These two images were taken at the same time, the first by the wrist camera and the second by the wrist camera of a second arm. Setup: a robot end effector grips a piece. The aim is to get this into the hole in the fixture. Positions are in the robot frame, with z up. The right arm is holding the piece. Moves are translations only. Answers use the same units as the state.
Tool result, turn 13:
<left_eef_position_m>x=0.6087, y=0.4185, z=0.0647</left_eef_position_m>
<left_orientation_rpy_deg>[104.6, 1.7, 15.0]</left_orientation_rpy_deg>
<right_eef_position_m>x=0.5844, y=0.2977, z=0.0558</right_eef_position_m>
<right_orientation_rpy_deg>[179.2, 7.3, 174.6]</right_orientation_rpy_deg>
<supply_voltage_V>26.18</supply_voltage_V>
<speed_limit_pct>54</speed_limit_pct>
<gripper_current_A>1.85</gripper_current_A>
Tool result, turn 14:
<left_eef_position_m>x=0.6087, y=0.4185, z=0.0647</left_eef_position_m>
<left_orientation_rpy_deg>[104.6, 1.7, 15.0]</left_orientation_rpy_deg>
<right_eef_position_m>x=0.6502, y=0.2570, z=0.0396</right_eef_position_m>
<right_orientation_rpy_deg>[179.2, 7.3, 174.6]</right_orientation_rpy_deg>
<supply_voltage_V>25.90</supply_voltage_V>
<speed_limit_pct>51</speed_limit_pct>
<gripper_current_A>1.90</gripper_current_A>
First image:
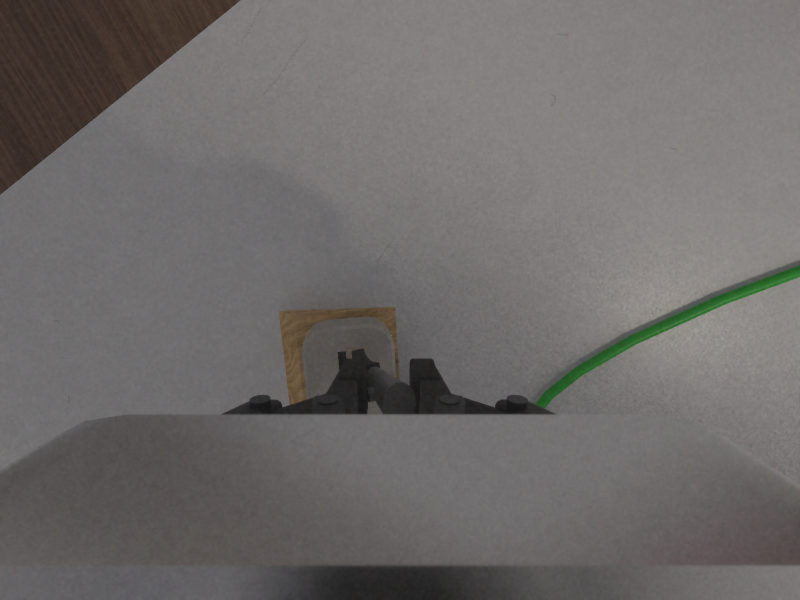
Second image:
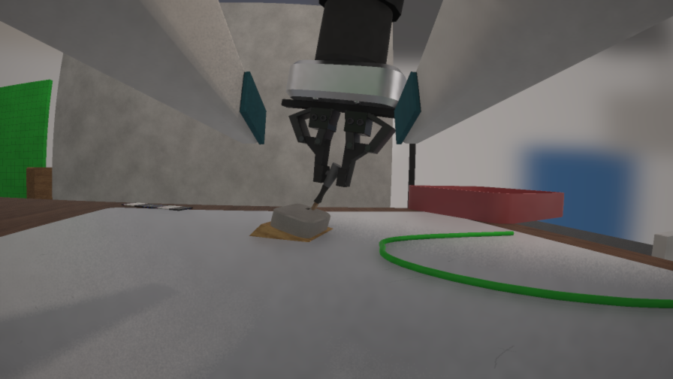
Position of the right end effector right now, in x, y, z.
x=0.6502, y=0.2570, z=0.0396
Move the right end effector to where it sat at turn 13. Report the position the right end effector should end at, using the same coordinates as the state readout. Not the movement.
x=0.5844, y=0.2977, z=0.0558
